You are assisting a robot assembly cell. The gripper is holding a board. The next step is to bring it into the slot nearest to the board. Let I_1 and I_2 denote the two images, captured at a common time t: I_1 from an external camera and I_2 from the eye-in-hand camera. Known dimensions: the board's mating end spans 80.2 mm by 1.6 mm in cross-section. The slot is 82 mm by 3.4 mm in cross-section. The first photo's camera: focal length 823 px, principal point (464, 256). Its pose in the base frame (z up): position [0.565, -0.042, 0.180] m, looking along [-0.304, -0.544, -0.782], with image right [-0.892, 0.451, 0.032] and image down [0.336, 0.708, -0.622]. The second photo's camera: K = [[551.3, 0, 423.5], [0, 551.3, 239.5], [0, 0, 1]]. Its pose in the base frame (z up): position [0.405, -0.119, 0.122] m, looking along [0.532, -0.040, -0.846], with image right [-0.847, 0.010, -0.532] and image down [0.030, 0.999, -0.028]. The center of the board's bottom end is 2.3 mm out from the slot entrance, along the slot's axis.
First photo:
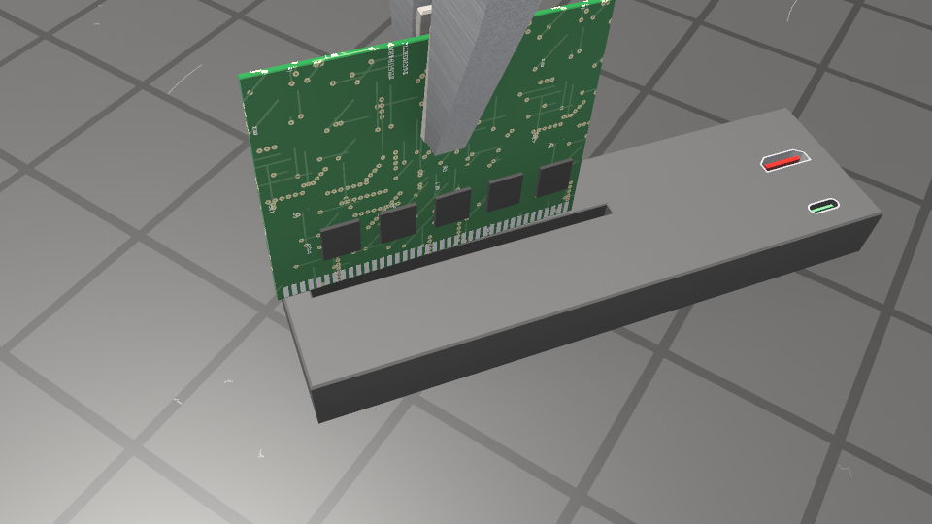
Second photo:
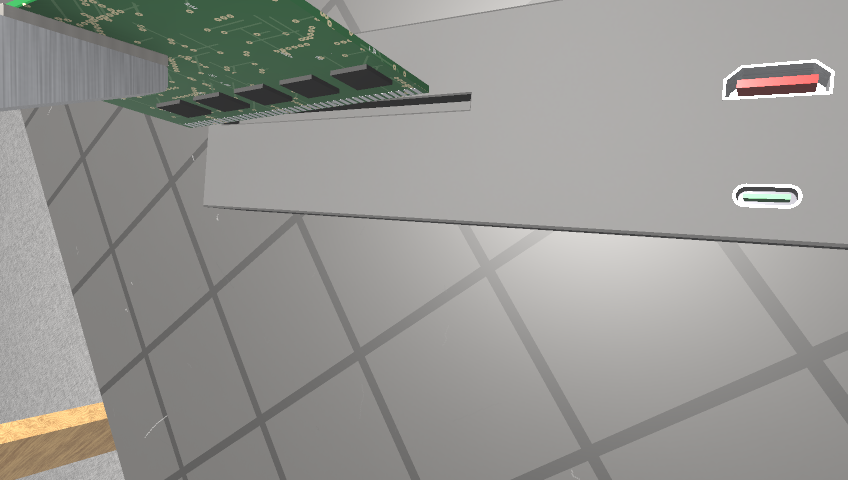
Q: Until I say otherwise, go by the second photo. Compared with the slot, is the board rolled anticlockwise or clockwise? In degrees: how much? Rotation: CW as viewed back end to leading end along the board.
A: 4° anticlockwise
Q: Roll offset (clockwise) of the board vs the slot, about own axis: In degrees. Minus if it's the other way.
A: -4
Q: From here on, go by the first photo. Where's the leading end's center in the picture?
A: (432, 250)
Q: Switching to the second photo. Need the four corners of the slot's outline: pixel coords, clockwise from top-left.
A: (223, 112), (469, 93), (468, 109), (222, 124)
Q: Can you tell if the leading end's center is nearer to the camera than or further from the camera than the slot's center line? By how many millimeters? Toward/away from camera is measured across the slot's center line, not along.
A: 9 mm further
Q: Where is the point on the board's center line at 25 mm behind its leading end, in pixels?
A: (216, 77)
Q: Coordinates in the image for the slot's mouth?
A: (327, 111)
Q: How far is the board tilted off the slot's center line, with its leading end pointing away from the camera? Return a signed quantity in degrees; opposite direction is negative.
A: 2
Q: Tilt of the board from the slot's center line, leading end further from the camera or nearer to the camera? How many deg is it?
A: 2° further
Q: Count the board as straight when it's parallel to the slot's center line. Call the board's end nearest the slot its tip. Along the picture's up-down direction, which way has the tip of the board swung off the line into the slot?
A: Downward
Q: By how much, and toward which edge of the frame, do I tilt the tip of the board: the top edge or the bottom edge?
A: 4° toward the top edge
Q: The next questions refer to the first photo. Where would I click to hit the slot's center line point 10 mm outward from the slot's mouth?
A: (468, 222)
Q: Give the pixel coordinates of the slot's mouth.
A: (467, 247)
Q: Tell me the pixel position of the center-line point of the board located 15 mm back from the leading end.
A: (434, 207)
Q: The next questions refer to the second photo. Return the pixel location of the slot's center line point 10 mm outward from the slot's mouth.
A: (298, 101)
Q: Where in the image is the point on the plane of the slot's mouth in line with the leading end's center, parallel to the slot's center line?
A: (300, 112)
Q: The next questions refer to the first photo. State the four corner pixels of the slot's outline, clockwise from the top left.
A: (309, 285), (606, 203), (612, 212), (313, 296)
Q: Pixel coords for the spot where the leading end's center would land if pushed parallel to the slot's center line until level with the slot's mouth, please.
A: (432, 256)
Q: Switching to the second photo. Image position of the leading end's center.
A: (294, 110)
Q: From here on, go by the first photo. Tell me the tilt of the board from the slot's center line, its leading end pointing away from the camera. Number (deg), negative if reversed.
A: -4
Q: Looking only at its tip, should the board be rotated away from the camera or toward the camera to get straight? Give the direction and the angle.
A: Away from the camera, 4°
